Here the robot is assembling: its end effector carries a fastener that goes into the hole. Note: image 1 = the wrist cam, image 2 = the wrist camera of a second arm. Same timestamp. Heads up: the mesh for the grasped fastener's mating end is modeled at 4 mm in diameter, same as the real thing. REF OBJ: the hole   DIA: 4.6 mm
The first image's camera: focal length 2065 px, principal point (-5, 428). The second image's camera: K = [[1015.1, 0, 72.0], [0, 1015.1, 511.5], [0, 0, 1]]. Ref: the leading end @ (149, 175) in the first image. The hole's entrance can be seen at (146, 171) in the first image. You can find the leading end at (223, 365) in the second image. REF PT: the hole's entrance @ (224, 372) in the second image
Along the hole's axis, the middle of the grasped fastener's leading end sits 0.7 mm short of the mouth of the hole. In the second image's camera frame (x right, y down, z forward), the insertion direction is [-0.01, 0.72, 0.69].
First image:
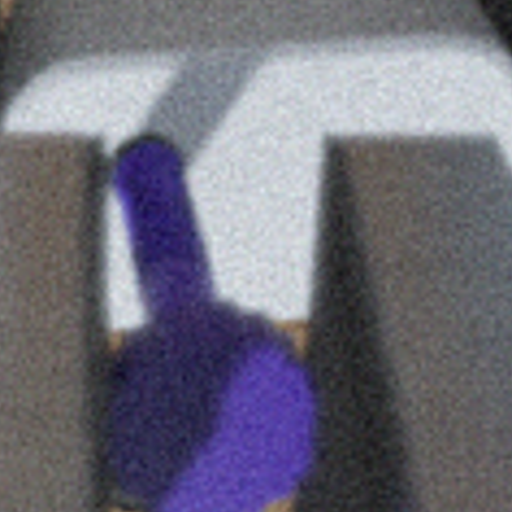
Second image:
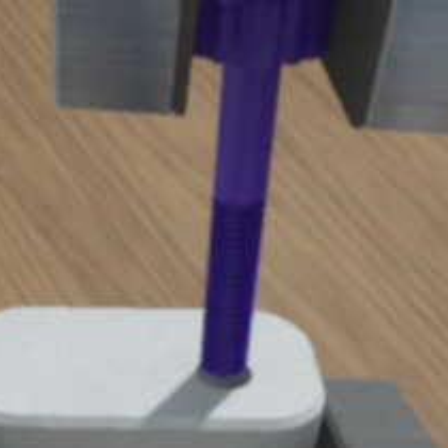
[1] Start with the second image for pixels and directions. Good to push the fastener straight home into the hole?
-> Not yet. Tilt the fastener's tail end 2° right, pivoting on its leading end. Then push it straight in.
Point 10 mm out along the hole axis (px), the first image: (157, 245)
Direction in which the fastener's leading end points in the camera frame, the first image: [-0.03, -0.49, 0.87]
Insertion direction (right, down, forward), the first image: [0.01, -0.49, 0.87]
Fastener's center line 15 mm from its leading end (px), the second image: (240, 190)
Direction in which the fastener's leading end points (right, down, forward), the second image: [0.02, 0.73, 0.69]
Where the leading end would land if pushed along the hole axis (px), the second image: (222, 372)
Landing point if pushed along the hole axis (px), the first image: (149, 170)
